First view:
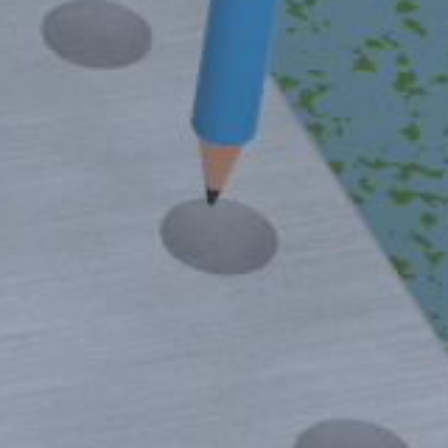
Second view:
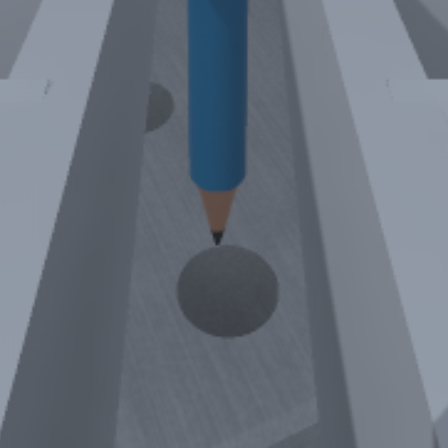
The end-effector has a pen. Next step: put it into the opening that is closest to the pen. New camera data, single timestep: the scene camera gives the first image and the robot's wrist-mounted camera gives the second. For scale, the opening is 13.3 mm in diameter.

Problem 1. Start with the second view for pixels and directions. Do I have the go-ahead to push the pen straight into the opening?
Yes. It's lined up and straight, so push it straight in.
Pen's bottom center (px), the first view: [210, 203]
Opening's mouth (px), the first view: [218, 236]
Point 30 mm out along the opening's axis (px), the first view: [252, 29]
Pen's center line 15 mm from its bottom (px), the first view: [227, 100]
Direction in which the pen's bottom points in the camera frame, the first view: [-0.02, 0.81, 0.58]
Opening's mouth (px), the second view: [227, 288]
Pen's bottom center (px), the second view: [217, 242]
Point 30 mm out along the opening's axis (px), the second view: [228, 91]
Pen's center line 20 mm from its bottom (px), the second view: [217, 112]
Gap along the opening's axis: 5.8 mm
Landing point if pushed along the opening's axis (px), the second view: [217, 278]
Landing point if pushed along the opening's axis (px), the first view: [204, 242]
